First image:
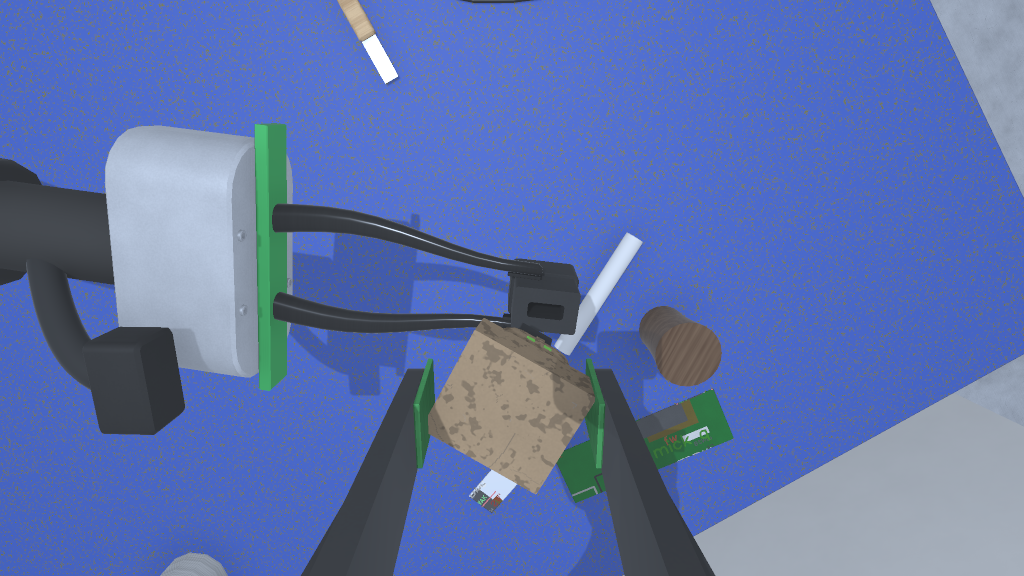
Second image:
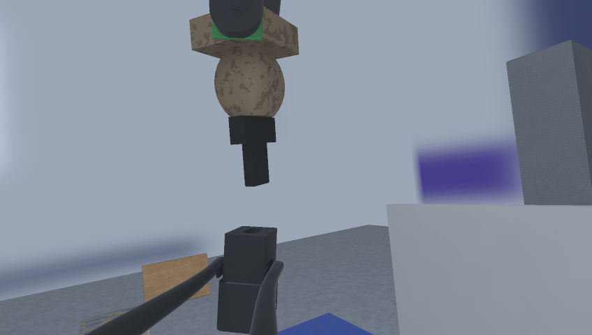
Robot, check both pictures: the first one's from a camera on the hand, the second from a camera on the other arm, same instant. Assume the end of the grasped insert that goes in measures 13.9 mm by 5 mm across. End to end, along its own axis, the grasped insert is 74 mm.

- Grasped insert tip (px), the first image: (534, 335)
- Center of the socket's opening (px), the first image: (545, 311)
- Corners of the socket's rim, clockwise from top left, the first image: (528, 301), (564, 305), (562, 320), (526, 316)
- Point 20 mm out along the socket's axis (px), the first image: (548, 328)
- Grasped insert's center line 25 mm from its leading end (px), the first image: (527, 355)
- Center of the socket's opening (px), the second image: (253, 230)
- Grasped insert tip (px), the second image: (257, 184)
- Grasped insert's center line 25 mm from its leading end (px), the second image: (254, 132)
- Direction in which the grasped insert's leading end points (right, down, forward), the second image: [0.06, 0.99, 0.09]
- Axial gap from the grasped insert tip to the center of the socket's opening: 22.8 mm
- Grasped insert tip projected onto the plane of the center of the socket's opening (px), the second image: (255, 232)
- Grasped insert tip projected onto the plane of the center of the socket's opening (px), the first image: (532, 315)
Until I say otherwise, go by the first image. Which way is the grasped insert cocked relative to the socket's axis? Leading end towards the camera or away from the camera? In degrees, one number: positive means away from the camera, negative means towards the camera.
6
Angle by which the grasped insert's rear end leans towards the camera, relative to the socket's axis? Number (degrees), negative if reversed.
6
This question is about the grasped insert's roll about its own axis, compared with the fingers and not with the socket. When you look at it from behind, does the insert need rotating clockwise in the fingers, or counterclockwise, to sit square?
counterclockwise
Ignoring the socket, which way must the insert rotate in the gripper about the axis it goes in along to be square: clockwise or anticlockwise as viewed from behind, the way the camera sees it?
anticlockwise
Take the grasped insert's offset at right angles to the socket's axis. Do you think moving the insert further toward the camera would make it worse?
No
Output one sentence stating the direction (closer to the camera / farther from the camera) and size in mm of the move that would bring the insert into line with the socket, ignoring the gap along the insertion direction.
Move it 1.2 mm closer to the camera.
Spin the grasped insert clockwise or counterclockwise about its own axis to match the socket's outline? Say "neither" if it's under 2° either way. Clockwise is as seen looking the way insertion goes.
Counterclockwise
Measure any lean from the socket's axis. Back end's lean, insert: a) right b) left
b
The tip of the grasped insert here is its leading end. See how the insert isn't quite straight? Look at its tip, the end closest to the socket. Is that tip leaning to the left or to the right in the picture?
Right
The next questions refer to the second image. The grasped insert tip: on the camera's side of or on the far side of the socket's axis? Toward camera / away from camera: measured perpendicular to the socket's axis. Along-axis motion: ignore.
Camera's side
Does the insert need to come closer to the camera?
No.
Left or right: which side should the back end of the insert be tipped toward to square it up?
Right
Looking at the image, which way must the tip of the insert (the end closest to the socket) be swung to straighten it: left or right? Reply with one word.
left
